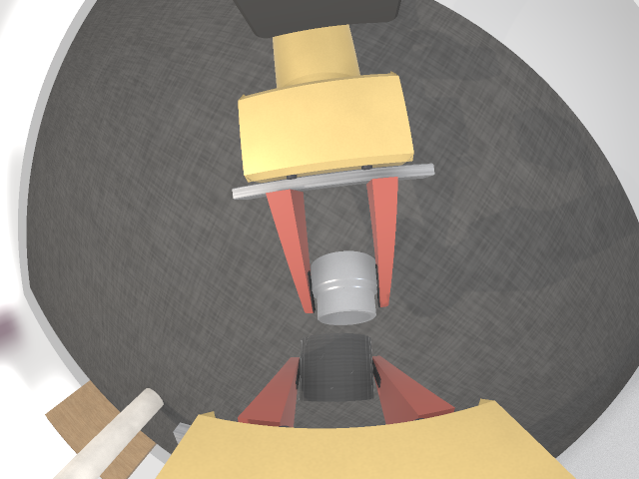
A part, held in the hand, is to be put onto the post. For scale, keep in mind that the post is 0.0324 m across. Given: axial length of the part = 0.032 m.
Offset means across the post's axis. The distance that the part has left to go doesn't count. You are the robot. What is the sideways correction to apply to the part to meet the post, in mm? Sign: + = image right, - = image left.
+6.5 mm
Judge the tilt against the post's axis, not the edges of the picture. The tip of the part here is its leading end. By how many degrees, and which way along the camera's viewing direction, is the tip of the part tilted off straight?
2° away from the camera
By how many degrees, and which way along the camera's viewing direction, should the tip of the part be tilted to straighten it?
2° toward the camera
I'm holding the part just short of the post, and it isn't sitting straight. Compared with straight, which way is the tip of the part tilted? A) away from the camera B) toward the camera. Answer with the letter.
A
